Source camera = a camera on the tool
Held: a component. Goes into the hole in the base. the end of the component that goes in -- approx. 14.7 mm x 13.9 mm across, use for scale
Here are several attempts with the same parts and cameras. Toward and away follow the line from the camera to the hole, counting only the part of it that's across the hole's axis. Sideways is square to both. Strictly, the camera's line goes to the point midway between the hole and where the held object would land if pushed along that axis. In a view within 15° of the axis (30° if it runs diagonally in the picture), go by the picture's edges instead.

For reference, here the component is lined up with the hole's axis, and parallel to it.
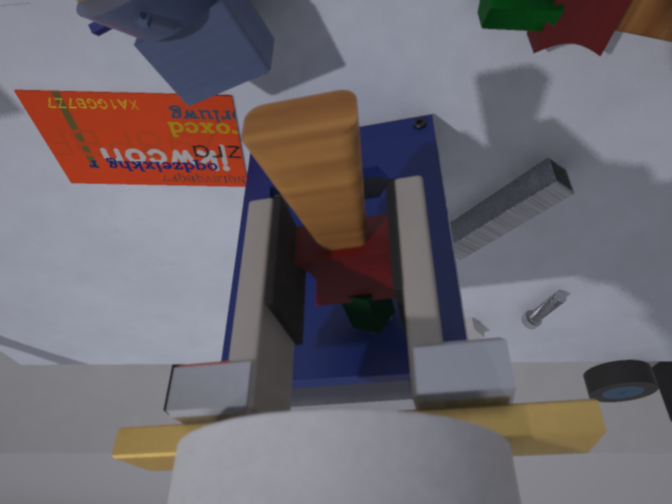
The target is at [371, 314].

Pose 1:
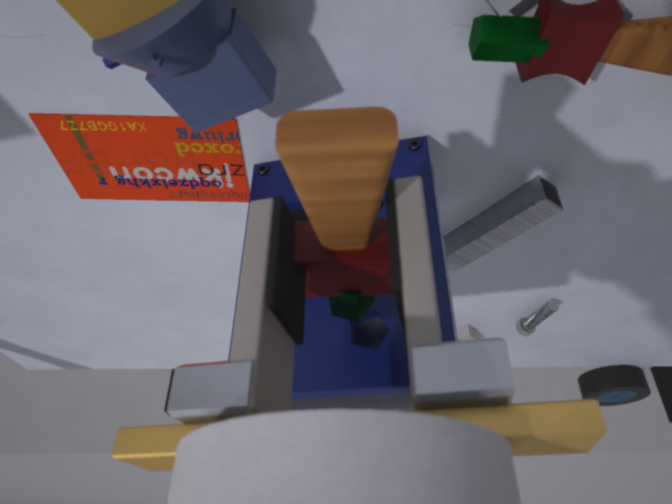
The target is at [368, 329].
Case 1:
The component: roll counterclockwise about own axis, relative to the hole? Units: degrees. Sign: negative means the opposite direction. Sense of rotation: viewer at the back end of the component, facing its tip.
0
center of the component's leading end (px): [350, 302]
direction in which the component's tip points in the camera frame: [0.06, 0.46, 0.89]

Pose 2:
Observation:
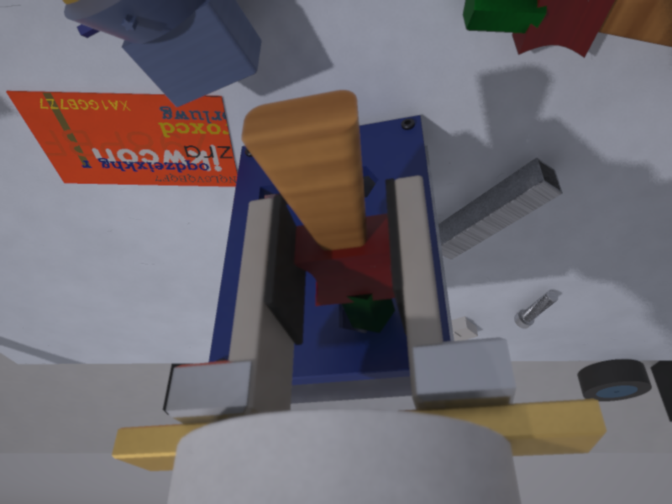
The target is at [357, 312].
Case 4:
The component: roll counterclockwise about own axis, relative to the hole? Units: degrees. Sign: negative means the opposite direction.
0
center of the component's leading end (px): [371, 314]
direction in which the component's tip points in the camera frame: [0.23, 0.54, 0.81]

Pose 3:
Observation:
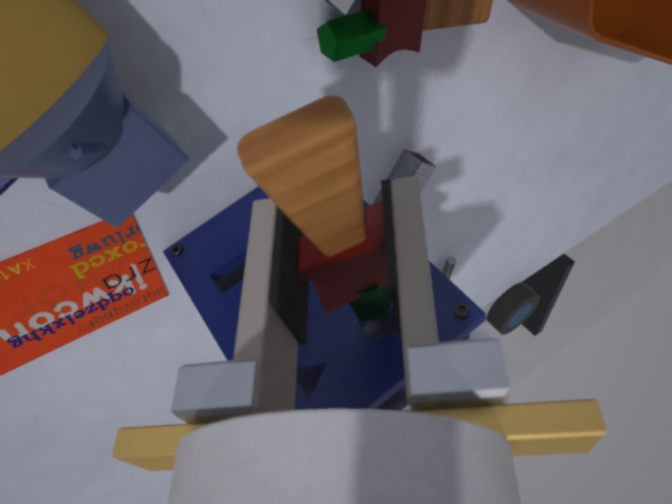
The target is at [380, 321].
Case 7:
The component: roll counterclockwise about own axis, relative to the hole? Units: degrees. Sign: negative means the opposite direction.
-15
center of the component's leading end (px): [372, 303]
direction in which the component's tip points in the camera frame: [0.24, 0.46, 0.86]

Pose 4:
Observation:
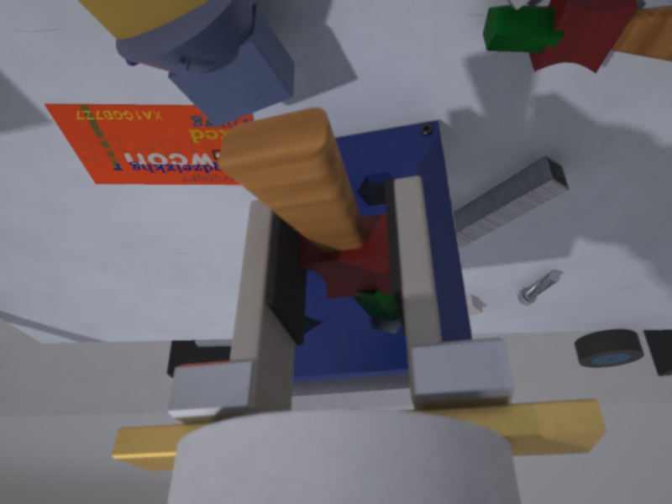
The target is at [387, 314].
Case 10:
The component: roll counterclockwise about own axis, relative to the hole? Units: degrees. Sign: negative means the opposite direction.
-5
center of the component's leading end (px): [387, 301]
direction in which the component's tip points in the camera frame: [0.35, 0.44, 0.82]

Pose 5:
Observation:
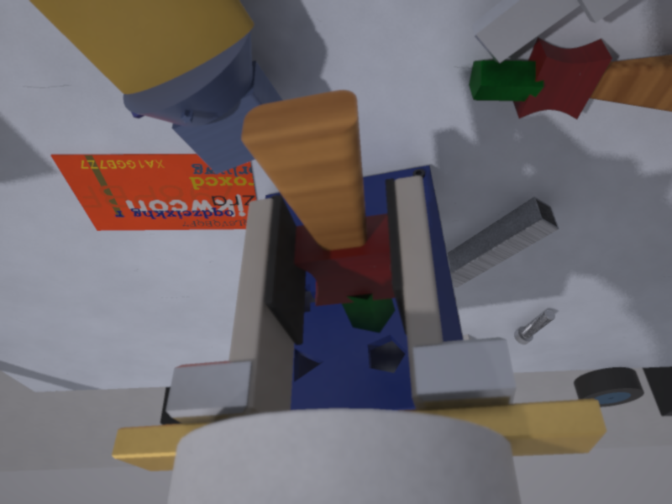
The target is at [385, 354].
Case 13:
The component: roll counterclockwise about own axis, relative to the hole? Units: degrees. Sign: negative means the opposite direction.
-2
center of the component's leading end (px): [371, 314]
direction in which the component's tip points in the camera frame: [0.23, 0.54, 0.81]

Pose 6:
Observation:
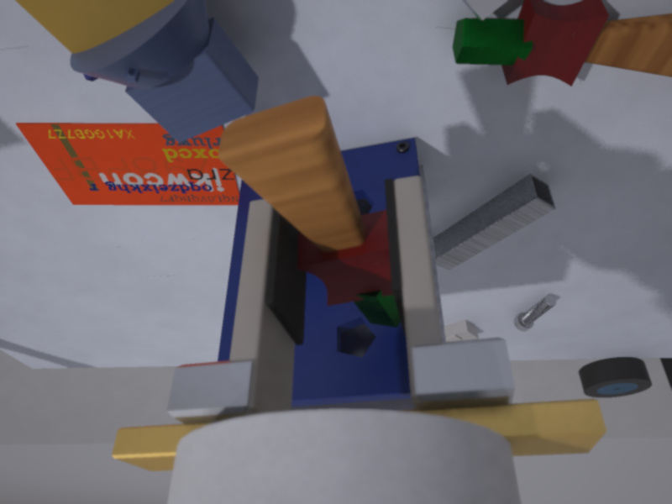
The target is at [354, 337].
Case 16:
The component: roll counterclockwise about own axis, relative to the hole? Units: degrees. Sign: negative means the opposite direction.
0
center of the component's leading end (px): [389, 308]
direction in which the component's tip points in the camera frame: [0.36, 0.49, 0.79]

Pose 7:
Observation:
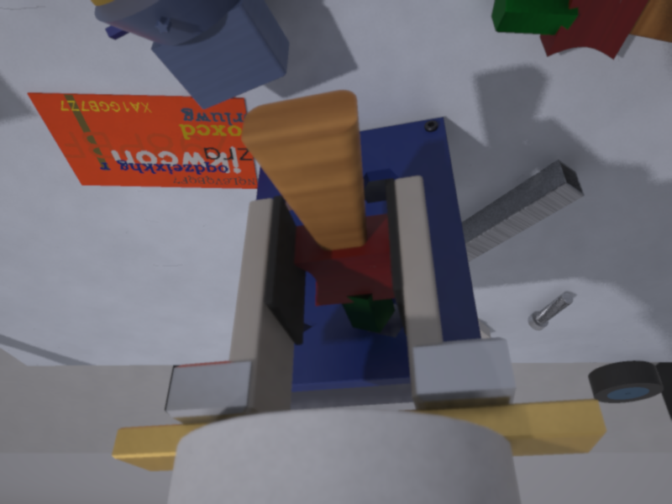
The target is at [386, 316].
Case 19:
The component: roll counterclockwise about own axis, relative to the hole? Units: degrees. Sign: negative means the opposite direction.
0
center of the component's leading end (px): [371, 314]
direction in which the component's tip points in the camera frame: [0.23, 0.54, 0.81]
